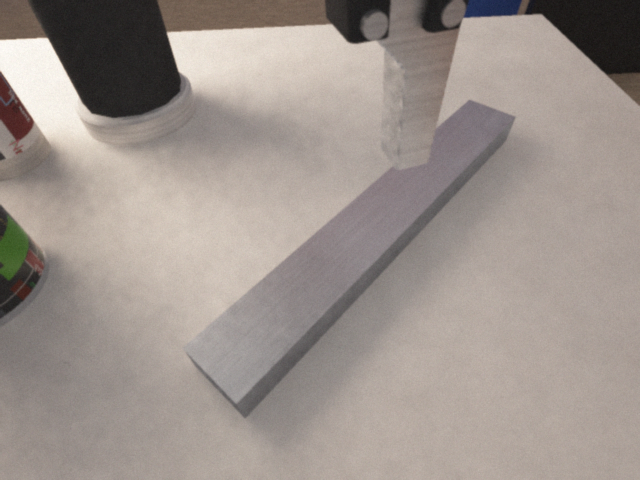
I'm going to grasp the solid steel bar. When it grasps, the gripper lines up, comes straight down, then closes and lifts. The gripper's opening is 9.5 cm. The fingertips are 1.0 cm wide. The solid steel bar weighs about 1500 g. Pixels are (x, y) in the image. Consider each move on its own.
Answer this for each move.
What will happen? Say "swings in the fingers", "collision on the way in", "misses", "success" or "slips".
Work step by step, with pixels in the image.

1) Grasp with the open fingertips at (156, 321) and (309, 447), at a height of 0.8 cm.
Way in: clear.
The fingers overlap it by 1.3 cm from their tips.
Width at the pads: 3.6 cm
Once gripped, the pads press on it head-on.
Weight: about 1500 g
Center of mass: (386, 217), 12.6 cm horizontally from the middle of where it's gripped
That's more twist than the pads can resist.
Answer: swings in the fingers

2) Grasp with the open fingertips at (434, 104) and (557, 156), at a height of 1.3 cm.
Way in: clear.
The fingers overlap it by 0.7 cm from their tips.
Width at the pads: 3.5 cm
Once gripped, the pads press on it head-on.
Weight: about 1500 g
Center of mass: (386, 217), 11.7 cm horizontally from the middle of where it's gripped
That's more twist than the pads can resist.
Answer: swings in the fingers

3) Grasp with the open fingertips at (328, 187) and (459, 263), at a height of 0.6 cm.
Way in: clear.
The fingers overlap it by 1.5 cm from their tips.
Width at the pads: 3.5 cm
Once gripped, the pads press on it head-on.
Weight: about 1500 g
Center of mass: (386, 217), 0.1 cm horizontally from the middle of where it's gripped
The pads can hold that.
Answer: success
